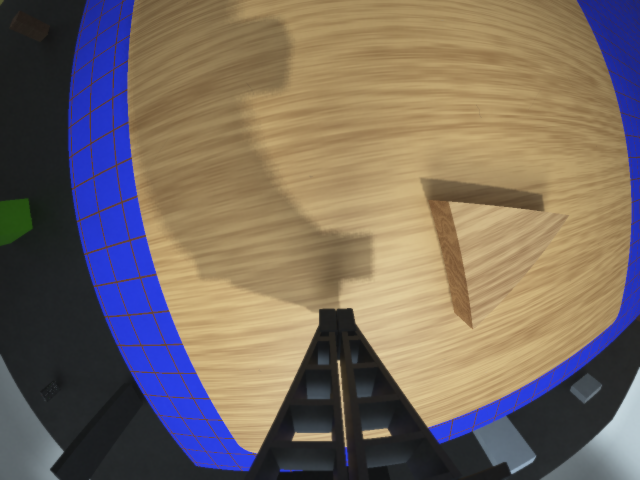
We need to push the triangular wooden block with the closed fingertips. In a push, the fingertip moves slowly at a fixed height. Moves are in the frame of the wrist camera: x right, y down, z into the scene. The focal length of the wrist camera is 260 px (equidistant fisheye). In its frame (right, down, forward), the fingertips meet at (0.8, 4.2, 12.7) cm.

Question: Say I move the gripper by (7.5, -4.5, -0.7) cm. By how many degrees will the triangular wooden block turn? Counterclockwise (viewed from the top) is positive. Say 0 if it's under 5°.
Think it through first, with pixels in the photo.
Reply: The push goes from (335, 324) to (478, 234).
In the photo, it goes mostly right.
The center of mass is at (495, 245). Projected to the push's height, it's at (502, 248).
The push's line passes above the center of mass.
Pushing right, above the center of mass, turns it clockwise.
Answer: -22

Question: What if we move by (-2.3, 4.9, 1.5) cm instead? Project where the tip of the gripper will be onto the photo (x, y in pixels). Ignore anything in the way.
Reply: (295, 389)

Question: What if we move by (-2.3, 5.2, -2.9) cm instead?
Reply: (286, 439)

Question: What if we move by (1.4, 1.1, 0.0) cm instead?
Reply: (362, 342)

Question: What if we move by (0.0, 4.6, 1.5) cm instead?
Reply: (332, 385)

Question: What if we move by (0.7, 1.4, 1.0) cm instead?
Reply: (345, 341)
